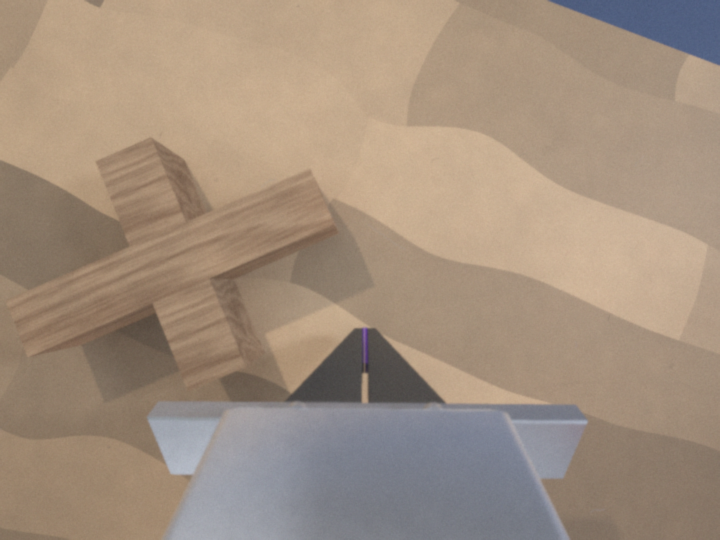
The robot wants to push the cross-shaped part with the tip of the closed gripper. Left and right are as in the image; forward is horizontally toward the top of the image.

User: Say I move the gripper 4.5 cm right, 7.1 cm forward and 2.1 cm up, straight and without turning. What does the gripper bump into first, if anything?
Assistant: Nothing
